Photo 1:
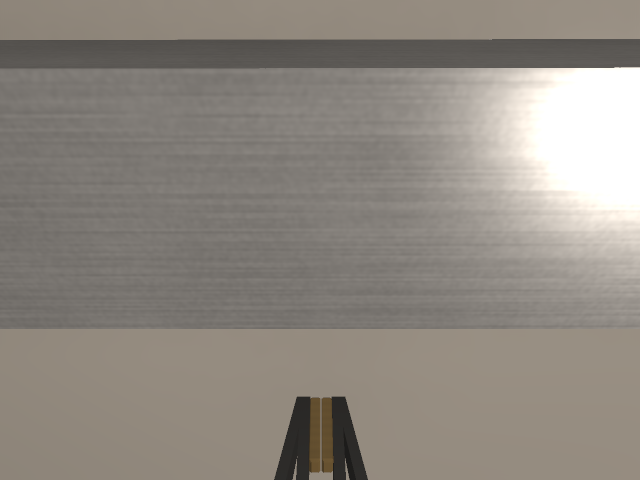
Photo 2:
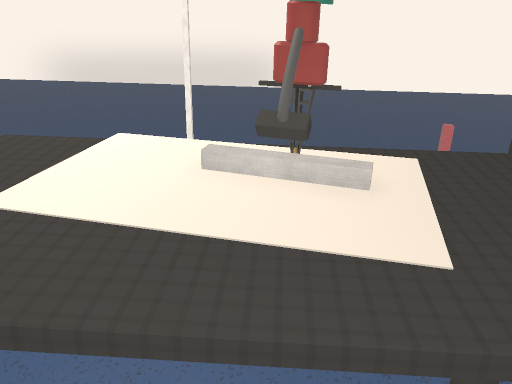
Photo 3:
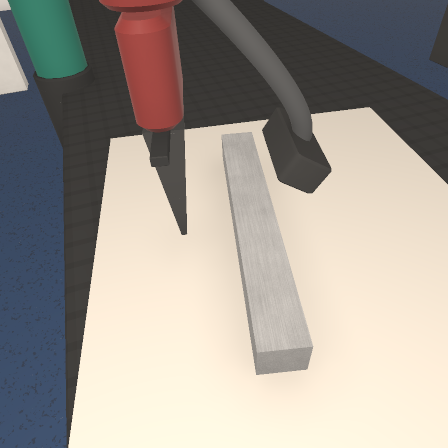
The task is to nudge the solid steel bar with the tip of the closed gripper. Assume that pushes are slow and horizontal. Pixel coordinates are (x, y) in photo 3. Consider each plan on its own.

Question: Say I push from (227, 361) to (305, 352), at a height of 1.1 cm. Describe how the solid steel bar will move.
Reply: It slides, and turns counterclockwise by about 10° (seen from above).

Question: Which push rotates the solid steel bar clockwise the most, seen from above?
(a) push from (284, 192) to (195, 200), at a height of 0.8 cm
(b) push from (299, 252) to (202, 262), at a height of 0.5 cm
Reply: (b)

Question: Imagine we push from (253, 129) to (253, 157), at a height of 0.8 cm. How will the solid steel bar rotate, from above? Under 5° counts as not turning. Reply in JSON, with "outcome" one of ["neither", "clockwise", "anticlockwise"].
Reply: {"outcome": "neither"}

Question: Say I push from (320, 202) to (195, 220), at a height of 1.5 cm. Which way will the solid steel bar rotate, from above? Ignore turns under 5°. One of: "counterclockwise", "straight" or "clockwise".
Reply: counterclockwise

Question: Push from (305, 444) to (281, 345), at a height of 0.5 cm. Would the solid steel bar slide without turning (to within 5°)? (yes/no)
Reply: yes

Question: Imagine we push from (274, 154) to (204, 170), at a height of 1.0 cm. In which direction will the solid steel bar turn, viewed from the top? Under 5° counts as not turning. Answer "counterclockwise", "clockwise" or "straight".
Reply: counterclockwise

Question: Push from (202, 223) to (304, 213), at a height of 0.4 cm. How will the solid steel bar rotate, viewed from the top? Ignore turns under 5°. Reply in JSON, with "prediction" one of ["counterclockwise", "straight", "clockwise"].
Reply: {"prediction": "clockwise"}

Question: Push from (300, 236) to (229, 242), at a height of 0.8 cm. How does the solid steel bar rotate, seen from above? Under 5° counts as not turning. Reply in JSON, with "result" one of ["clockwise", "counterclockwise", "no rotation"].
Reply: {"result": "clockwise"}

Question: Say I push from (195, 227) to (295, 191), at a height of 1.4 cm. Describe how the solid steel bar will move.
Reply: It slides, and turns clockwise by about 25° (seen from above).
